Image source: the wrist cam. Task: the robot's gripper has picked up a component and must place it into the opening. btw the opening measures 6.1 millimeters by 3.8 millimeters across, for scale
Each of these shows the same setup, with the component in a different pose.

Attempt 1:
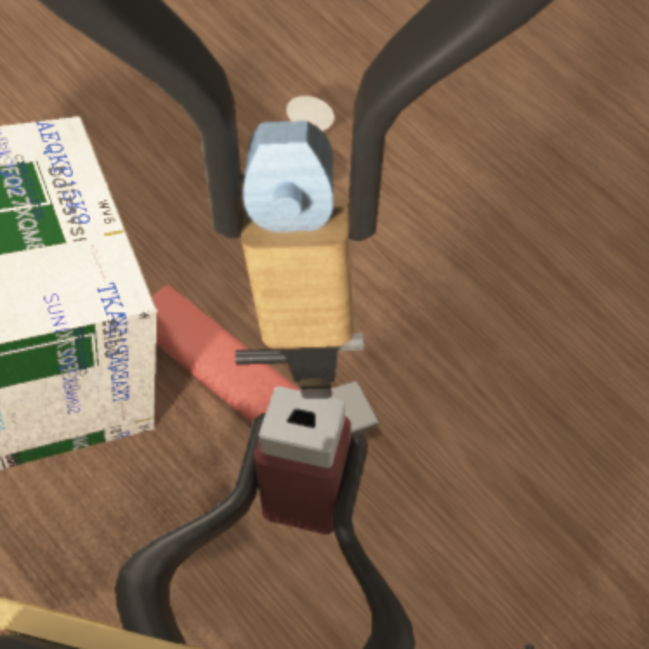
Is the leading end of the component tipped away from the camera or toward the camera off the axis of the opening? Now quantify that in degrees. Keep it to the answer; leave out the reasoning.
Toward, 3°
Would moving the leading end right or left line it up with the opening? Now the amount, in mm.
Left, 2.9 mm
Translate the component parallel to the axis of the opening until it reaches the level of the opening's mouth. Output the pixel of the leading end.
x=317, y=421
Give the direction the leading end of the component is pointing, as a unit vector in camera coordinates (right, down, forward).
[0.07, 0.53, 0.85]

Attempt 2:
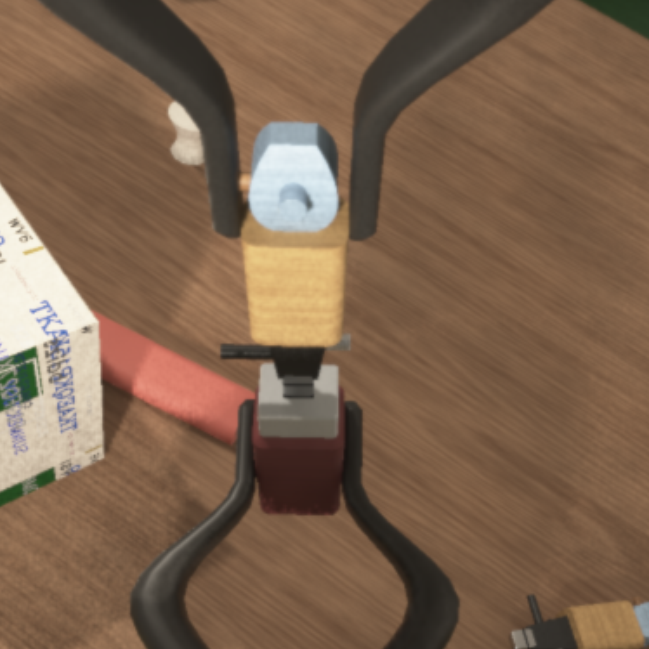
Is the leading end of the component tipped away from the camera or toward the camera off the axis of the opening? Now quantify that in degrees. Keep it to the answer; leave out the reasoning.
0°
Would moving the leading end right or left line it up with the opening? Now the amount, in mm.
0.0 mm
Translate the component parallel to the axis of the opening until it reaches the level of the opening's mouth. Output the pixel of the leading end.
x=298, y=390
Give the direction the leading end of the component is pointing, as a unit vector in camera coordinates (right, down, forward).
[-0.01, 0.51, 0.86]

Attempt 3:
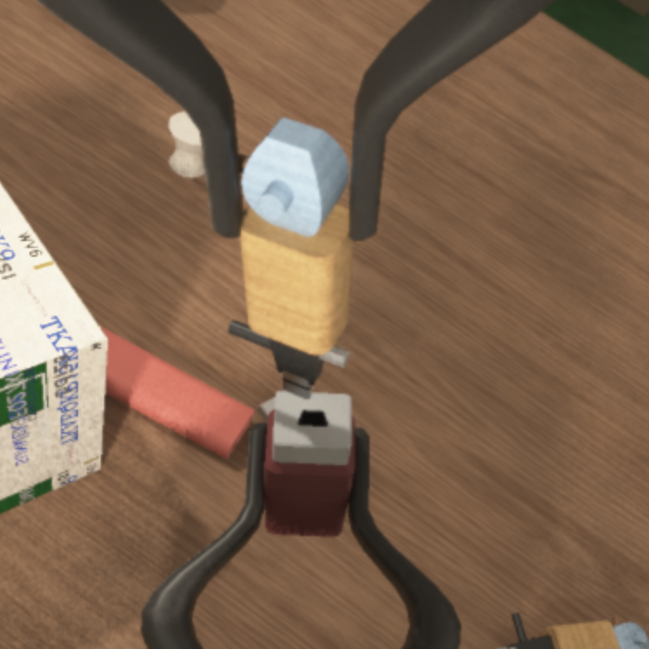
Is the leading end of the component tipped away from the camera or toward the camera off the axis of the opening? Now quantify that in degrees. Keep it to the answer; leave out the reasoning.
0°
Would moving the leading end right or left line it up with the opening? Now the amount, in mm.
Right, 3.0 mm
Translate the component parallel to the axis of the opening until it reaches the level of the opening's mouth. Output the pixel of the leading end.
x=298, y=409
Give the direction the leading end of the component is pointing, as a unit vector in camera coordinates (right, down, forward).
[-0.01, 0.51, 0.86]

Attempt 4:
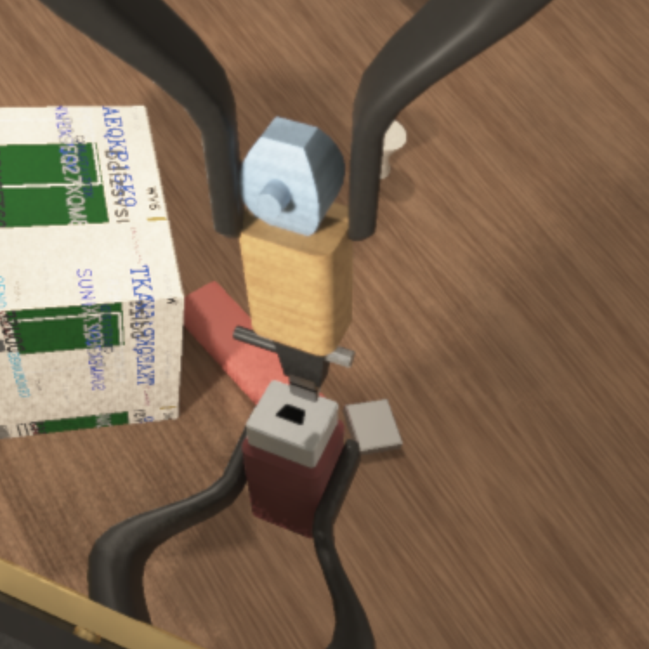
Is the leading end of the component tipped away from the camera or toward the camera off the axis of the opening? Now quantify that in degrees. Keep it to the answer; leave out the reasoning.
Toward, 1°
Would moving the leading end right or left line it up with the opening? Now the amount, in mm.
Left, 3.0 mm
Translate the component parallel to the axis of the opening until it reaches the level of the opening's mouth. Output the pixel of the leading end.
x=307, y=419
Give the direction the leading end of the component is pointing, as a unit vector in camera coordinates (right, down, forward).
[0.02, 0.53, 0.85]

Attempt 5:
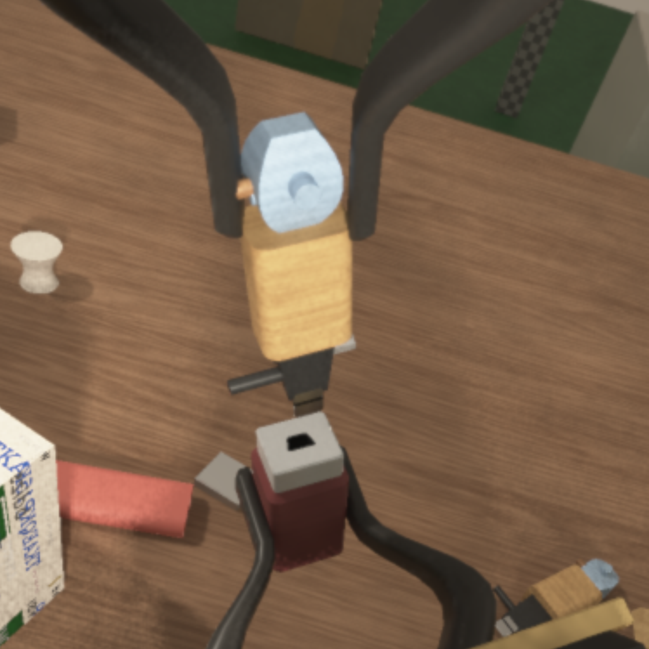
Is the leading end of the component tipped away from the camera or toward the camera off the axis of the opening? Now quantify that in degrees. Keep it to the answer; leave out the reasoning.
0°
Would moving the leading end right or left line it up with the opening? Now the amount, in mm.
Left, 1.5 mm
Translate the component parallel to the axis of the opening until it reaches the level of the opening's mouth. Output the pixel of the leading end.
x=306, y=457
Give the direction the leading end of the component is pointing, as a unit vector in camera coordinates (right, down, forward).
[0.03, 0.61, 0.80]

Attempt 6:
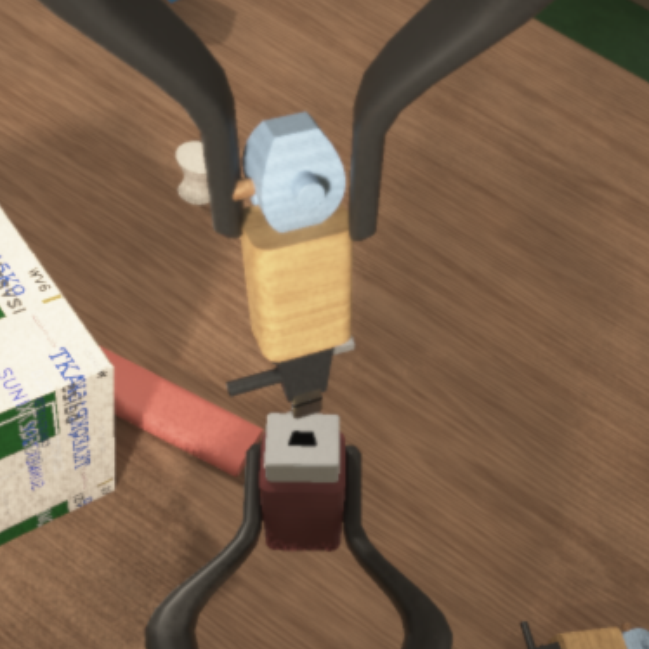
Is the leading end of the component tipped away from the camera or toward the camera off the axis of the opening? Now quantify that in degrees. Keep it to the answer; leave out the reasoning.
Toward, 6°
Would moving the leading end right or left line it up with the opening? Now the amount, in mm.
Left, 0.6 mm
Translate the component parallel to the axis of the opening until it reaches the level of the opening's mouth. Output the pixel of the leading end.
x=305, y=452
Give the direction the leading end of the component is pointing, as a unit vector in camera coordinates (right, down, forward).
[0.02, 0.61, 0.79]

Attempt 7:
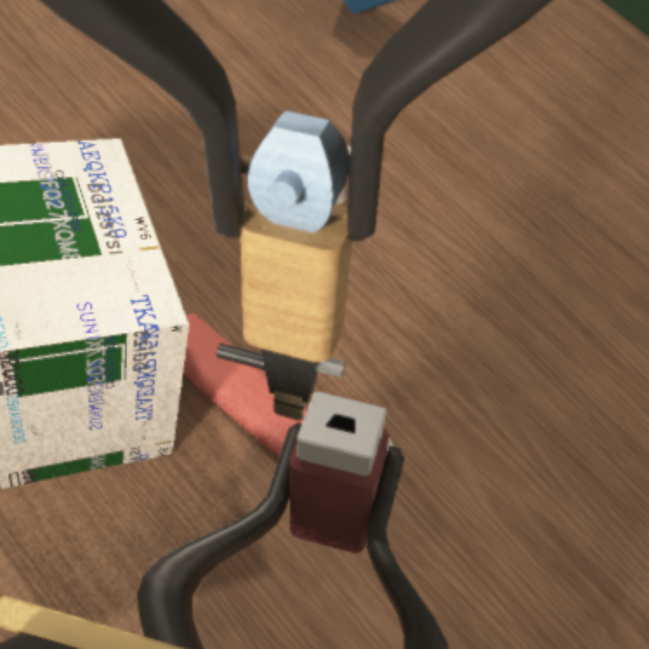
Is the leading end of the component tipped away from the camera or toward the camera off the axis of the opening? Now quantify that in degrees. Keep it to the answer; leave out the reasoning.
Toward, 5°
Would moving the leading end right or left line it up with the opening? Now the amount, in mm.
Right, 10.0 mm
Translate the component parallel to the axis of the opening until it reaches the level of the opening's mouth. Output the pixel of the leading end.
x=290, y=435
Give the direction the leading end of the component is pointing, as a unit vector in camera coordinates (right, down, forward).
[-0.06, 0.62, 0.78]

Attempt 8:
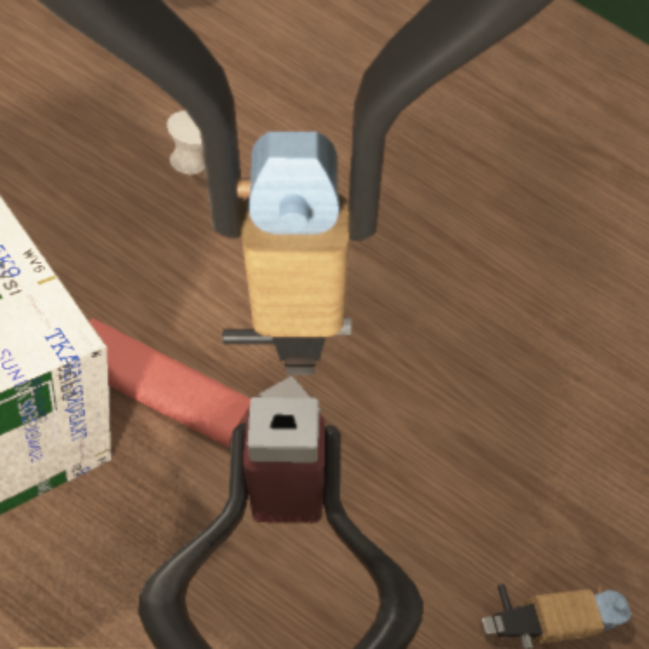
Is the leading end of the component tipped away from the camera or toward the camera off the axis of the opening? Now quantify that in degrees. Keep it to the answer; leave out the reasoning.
Away, 5°
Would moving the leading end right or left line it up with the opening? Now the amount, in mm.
Left, 3.9 mm
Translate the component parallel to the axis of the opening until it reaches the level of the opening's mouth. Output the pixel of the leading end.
x=301, y=426
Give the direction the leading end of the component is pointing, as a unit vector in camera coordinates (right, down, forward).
[-0.01, 0.40, 0.92]
